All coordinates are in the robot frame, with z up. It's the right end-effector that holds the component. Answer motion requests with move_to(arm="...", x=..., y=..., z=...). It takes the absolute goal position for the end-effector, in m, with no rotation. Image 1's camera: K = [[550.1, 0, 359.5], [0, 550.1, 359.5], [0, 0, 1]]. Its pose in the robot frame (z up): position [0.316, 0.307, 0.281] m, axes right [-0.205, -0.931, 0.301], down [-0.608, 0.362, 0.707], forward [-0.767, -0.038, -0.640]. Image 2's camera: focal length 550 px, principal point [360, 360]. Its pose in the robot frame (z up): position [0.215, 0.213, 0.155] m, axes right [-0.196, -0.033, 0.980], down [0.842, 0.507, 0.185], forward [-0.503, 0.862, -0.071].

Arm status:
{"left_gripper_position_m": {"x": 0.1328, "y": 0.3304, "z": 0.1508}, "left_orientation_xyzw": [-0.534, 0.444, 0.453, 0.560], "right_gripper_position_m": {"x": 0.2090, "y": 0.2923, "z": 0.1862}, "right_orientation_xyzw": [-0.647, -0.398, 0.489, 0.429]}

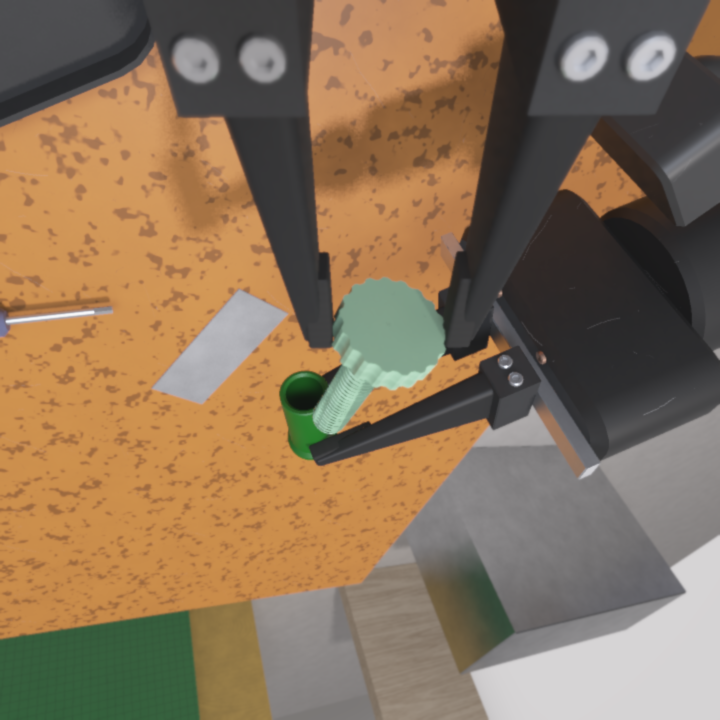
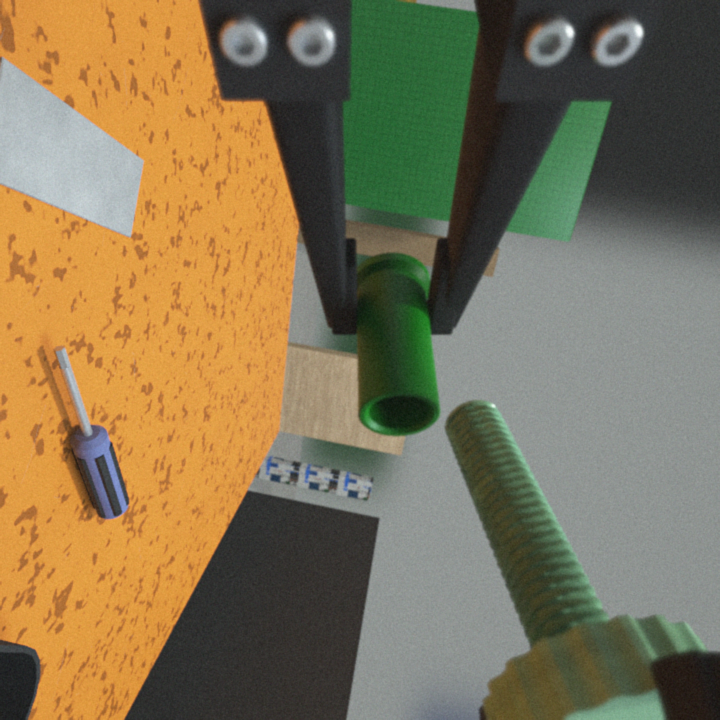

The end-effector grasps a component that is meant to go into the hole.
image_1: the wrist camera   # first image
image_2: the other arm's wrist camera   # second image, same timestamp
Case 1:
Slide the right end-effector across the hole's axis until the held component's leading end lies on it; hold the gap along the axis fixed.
move_to(arm="right", x=0.2126, y=0.2970, z=0.1721)

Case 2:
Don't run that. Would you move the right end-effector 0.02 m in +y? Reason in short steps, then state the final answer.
Now at {"x": 0.2090, "y": 0.2923, "z": 0.1862}
Move by {"x": 0.0000, "y": 0.0200, "z": 0.0000}
x: 0.2090 + 0.0000 = 0.2090
y: 0.2923 + 0.0200 = 0.3123
z: 0.1862 + 0.0000 = 0.1862
Answer: move_to(arm="right", x=0.2090, y=0.3123, z=0.1862)
